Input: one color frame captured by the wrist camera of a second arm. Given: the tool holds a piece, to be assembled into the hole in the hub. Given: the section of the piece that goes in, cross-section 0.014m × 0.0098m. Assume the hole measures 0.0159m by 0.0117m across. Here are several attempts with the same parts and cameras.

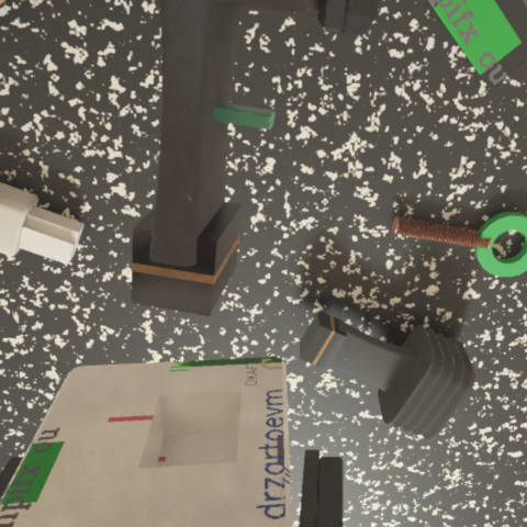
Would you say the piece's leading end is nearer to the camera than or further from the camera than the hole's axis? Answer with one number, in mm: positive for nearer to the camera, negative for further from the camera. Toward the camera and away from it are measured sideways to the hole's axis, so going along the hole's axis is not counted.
-4.9
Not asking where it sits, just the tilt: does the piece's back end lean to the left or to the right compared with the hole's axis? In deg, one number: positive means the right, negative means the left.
8
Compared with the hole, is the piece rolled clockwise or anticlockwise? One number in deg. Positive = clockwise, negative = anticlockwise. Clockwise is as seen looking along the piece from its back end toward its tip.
9
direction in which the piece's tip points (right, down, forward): [-0.15, 0.91, 0.38]

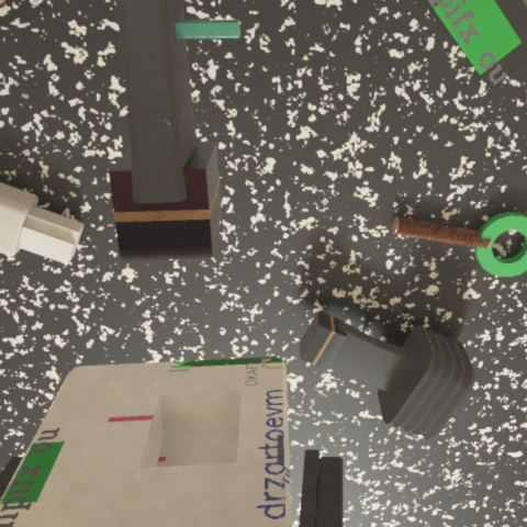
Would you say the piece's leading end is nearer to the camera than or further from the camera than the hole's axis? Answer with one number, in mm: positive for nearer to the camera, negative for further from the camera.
0.8
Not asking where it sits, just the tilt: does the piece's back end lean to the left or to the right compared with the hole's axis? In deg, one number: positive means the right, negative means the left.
0
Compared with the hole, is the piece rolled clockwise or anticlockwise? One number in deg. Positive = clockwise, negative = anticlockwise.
0
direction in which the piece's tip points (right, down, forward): [0.00, 0.93, 0.36]

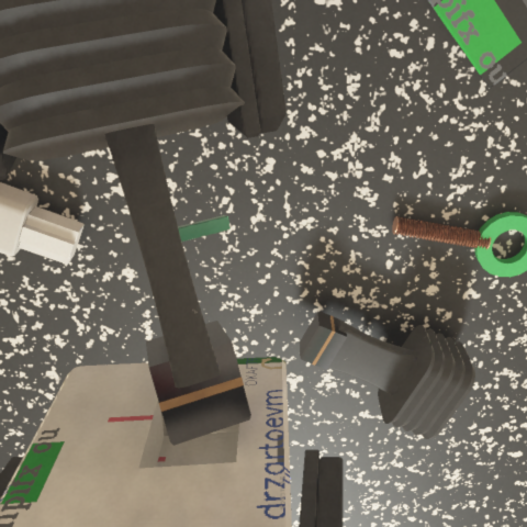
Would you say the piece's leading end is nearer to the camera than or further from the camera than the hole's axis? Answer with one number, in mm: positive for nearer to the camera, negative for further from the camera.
2.7
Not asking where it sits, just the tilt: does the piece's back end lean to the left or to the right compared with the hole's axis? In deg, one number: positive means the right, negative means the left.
-9
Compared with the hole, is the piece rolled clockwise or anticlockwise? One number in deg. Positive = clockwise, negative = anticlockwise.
-14
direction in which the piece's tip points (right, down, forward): [0.22, 0.96, 0.17]

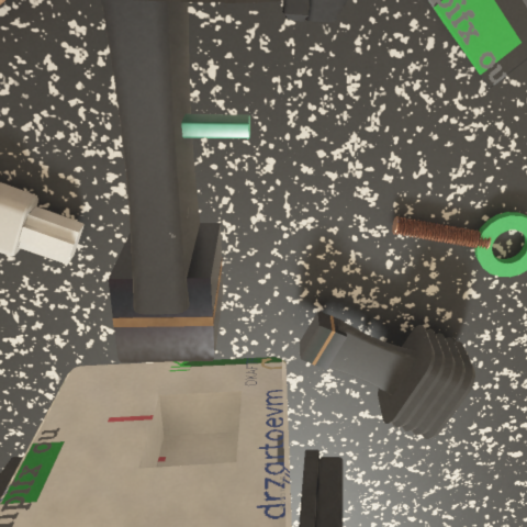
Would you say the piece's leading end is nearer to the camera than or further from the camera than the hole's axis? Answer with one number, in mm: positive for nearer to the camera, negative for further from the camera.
7.1
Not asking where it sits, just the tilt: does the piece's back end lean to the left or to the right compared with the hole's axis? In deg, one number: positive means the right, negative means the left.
1
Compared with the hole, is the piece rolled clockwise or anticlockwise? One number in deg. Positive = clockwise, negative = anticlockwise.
0
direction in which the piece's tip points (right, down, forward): [-0.04, 0.90, 0.43]

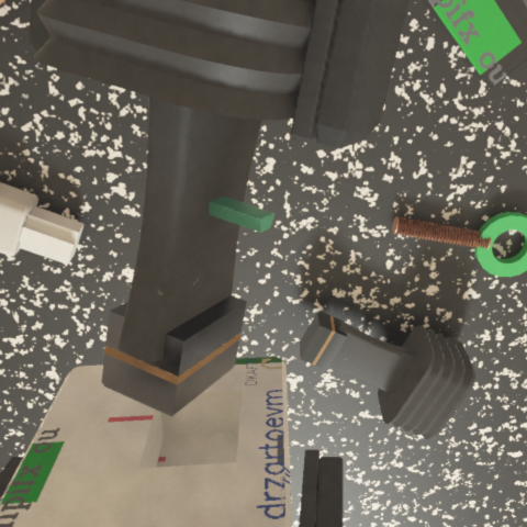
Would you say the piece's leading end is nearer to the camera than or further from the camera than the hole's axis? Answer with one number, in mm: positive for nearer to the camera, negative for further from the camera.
2.7
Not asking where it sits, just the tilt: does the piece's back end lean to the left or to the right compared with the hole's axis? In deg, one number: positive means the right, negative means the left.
12
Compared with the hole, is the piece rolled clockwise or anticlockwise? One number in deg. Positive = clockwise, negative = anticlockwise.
27
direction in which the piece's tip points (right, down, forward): [-0.21, 0.92, 0.34]

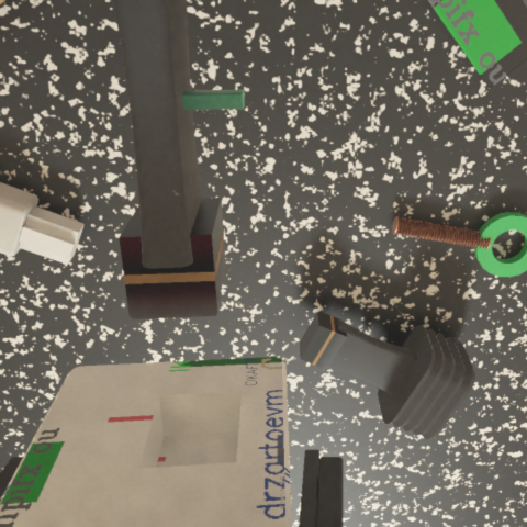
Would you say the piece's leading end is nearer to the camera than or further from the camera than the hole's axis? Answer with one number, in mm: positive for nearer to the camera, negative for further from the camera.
0.0
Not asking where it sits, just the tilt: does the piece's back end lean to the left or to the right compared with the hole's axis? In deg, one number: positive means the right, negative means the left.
0
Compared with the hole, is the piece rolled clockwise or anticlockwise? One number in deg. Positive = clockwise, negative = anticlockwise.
0
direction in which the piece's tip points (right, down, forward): [0.00, 0.93, 0.37]

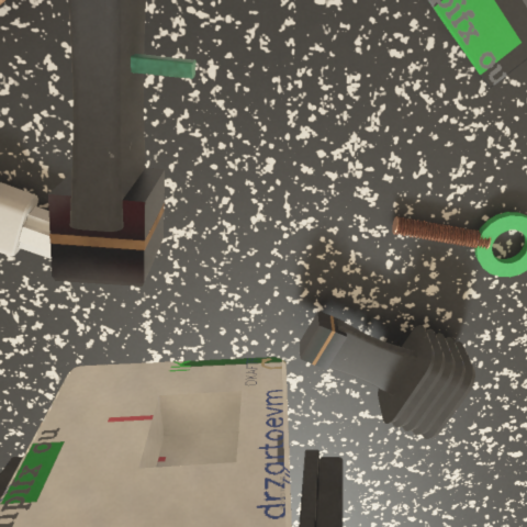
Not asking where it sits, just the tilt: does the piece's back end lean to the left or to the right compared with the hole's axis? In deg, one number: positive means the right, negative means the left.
7
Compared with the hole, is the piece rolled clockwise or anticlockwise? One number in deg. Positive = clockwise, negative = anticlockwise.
0
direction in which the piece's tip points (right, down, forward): [-0.12, 0.93, 0.36]

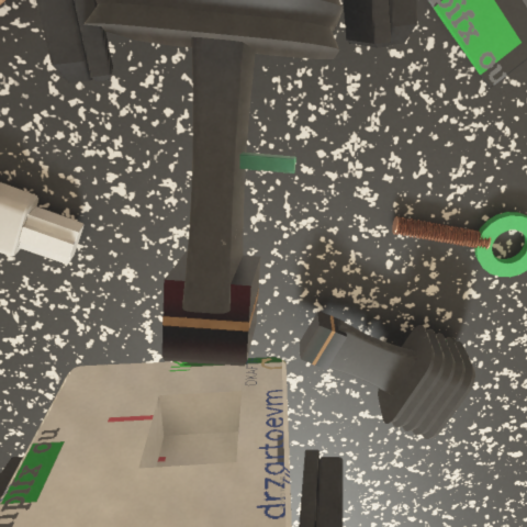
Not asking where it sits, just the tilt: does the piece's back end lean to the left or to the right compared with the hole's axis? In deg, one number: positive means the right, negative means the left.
7
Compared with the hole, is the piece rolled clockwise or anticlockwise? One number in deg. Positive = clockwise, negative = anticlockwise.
3
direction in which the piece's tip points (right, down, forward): [-0.09, 0.97, 0.23]
